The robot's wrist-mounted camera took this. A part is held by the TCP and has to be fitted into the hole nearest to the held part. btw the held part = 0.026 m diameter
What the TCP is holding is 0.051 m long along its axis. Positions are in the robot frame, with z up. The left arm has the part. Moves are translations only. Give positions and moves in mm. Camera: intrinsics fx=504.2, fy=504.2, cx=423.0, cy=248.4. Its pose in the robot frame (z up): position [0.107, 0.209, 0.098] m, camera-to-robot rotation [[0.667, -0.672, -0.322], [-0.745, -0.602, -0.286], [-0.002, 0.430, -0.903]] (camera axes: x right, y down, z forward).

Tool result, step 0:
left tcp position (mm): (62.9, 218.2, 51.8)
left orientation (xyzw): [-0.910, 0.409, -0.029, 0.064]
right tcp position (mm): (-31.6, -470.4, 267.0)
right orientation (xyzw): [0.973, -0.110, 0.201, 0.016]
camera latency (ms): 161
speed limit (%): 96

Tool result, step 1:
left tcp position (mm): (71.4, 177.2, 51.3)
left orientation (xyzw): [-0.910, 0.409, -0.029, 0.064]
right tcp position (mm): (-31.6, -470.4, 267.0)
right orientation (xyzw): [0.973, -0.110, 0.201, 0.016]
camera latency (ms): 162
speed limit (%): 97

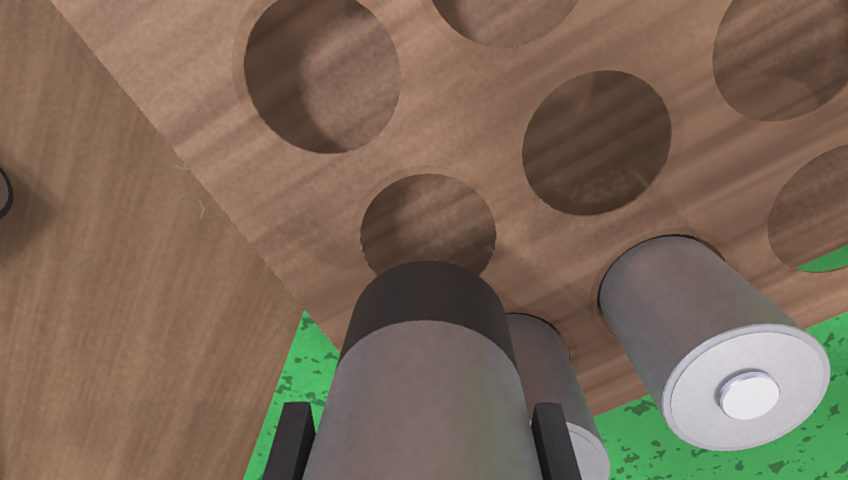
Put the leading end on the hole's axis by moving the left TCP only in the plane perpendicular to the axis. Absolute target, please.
(75.8, 181.1, 51.3)
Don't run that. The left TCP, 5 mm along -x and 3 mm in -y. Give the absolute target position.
(66.4, 174.2, 51.3)
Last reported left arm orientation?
[-0.910, 0.409, -0.029, 0.064]
